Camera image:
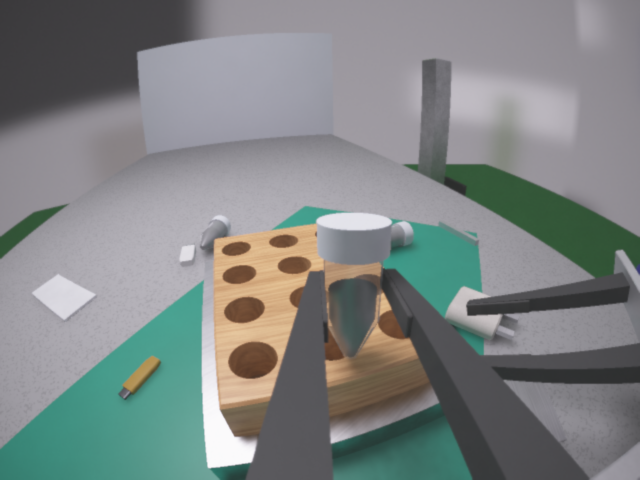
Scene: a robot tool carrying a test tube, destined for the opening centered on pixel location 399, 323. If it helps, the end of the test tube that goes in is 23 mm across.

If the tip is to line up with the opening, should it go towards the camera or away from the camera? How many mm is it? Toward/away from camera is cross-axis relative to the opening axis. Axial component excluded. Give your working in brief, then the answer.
Tip at (350, 355), opening at (399, 323)
Gap along the axis ≈ 4.0 mm
Pushed straight in, it lands at (349, 360)
Its miss has a component of 43.4 px towards the camera
Scale that way ≈ 1.43 px/mm
Offset = 43.4 / 1.43 = 30.3 mm
Answer: 30.3 mm away
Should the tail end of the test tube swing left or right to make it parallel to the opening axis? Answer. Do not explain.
right
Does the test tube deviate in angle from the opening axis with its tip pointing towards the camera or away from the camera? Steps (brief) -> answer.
Tip at (350, 355)
50 mm back along its center line: (353, 250)
If it were straight, that would be at (355, 260)
The difference has a component of 11.6 px away from the camera
At about 1.39 px/mm, that's 11.6 / 1.39 = 8.3 mm
Its tail end leans asin(8.3 / 50) = 10° that way, so its tip points towards the camera
Answer: towards
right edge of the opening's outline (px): (421, 325)
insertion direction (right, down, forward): [0.02, 0.89, 0.45]
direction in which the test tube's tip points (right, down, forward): [0.02, 0.96, 0.29]
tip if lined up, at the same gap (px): (401, 317)
